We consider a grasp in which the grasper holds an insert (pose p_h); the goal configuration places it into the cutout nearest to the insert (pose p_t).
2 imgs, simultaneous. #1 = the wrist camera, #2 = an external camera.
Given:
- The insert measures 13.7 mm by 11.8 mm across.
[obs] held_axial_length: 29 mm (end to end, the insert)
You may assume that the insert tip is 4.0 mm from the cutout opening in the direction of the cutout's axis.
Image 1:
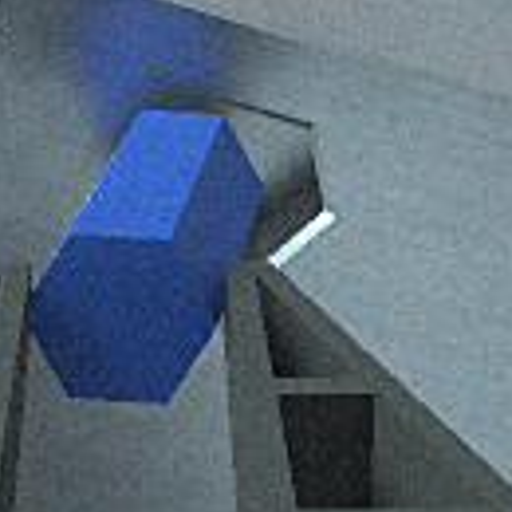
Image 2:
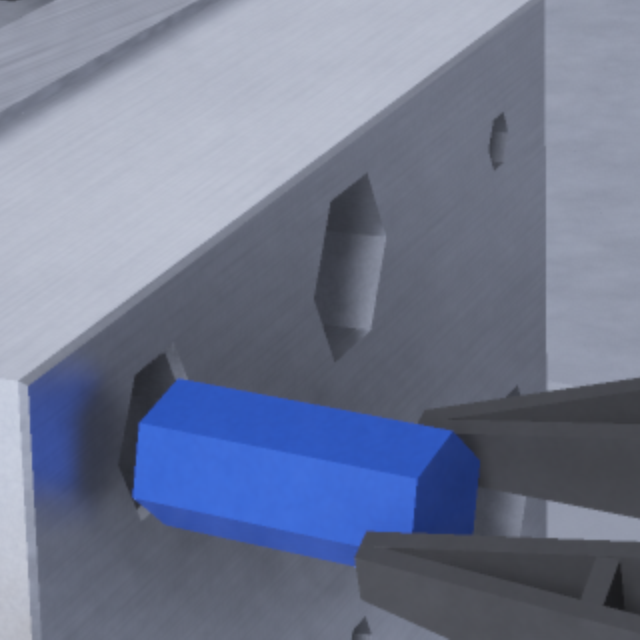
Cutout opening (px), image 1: [241, 188]
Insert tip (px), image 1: [181, 181]
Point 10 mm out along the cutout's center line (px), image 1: [242, 236]
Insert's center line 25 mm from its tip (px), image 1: [127, 299]
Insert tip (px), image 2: [171, 451]
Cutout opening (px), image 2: [157, 431]
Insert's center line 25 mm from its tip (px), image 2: [410, 500]
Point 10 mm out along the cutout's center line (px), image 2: [255, 444]
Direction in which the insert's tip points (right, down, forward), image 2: [-0.88, -0.11, 0.46]
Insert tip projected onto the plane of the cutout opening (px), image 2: [132, 446]
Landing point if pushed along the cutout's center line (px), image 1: [182, 163]
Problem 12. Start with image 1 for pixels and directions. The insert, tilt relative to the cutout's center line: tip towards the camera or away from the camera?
Away
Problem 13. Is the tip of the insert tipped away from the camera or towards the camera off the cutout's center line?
Away
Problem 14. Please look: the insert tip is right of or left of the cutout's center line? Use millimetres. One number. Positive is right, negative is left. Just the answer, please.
-5.0
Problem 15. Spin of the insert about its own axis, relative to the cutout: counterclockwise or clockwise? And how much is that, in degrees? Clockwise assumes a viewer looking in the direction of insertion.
Counterclockwise, 17°
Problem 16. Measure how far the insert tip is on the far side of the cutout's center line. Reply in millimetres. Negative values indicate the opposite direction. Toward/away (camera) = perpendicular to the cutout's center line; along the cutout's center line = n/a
-2.2
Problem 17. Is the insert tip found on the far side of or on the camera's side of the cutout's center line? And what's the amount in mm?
Camera's side, 2.2 mm
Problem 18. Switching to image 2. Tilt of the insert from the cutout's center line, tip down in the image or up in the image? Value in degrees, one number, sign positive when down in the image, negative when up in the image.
-3
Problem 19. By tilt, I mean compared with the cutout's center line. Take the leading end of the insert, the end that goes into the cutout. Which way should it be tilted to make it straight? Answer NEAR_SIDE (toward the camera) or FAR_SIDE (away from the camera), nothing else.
NEAR_SIDE
